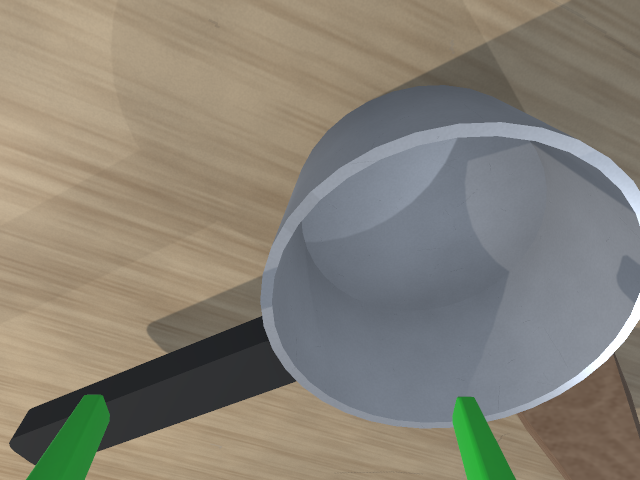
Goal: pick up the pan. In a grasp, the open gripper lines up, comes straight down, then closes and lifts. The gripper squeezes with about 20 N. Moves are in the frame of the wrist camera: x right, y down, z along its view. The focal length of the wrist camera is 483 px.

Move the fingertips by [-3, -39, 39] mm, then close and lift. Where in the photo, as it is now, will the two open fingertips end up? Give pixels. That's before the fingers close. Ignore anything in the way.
[147, 253] and [413, 255]

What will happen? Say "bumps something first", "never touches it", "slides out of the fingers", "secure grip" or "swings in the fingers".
secure grip

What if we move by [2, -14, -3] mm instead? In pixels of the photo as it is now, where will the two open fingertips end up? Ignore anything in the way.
[109, 357] and [466, 359]

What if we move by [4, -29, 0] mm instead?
[121, 295] and [469, 297]

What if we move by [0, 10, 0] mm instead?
[106, 441] and [454, 443]
